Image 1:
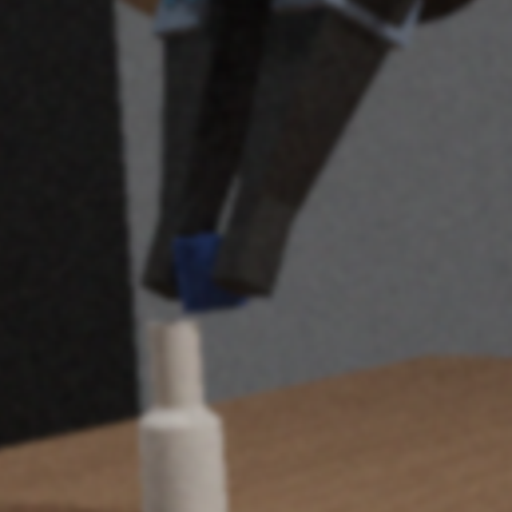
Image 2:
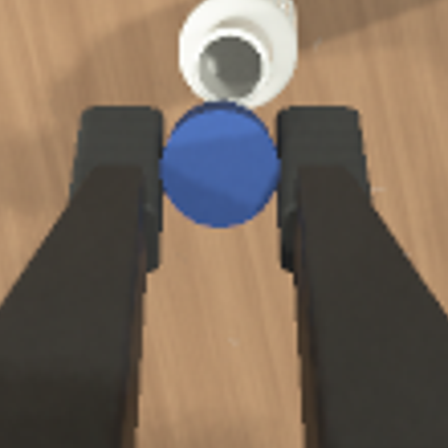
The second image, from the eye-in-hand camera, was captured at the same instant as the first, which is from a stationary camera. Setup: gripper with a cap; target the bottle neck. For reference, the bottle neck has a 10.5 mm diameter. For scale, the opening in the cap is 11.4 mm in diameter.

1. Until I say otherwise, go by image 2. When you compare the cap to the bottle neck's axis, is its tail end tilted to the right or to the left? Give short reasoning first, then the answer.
Leading end at (220, 153)
10 mm back along its center line: (220, 163)
If it were straight, that would be at (215, 168)
The difference has a component of 4.8 px to the right
At about 8.11 px/mm, that's 4.8 / 8.11 = 0.6 mm
Its tail end leans asin(0.6 / 10) = 3° that way, so its leading end points to the left
Answer: right

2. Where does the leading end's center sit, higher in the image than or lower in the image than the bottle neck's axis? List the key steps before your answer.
Leading end at (220, 153), bottle neck at (230, 67)
Gap along the axis ≈ 2.0 mm
Pushed straight on, it lands at (220, 150)
Its miss has a component of 82.9 px toward the bottom of the picture
Scale that way ≈ 7.51 px/mm
Offset = 82.9 / 7.51 = 11.0 mm
Answer: lower
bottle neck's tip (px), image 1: (172, 323)
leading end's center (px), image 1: (215, 309)
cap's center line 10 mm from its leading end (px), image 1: (208, 263)
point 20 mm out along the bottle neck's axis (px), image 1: (166, 229)
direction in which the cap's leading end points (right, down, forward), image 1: [0.14, 0.99, -0.07]
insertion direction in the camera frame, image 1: [0.06, 1.00, -0.05]
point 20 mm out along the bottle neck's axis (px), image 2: (221, 87)
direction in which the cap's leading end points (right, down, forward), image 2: [0.00, -0.08, 1.00]
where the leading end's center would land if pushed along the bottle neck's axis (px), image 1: (216, 318)
